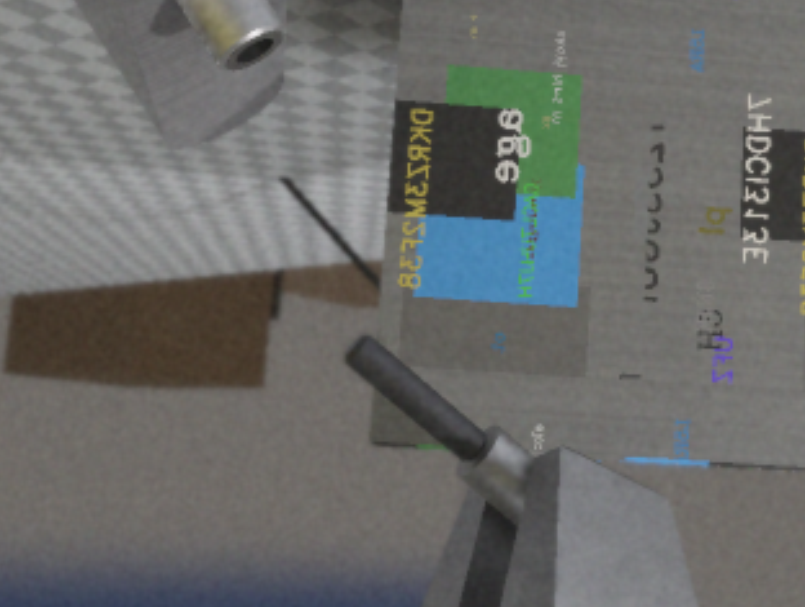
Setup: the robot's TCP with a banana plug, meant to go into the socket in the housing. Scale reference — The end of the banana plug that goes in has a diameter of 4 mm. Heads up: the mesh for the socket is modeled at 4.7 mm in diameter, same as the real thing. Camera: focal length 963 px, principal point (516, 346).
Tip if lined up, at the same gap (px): (417, 306)
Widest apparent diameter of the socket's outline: 42 px
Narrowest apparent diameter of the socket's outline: 15 px

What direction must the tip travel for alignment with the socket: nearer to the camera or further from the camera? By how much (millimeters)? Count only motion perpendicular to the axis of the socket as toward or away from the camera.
6.9 mm further
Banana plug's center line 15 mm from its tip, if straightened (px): (430, 465)
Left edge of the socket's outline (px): (236, 61)
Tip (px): (352, 345)
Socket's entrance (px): (254, 51)

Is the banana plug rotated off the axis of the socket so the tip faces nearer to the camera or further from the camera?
Nearer

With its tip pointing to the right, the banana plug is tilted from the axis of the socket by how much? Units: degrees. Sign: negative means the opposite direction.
-16

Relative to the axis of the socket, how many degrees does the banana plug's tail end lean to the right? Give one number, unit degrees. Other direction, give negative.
16
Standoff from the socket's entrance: 33.5 mm
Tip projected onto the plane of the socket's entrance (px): (175, 70)
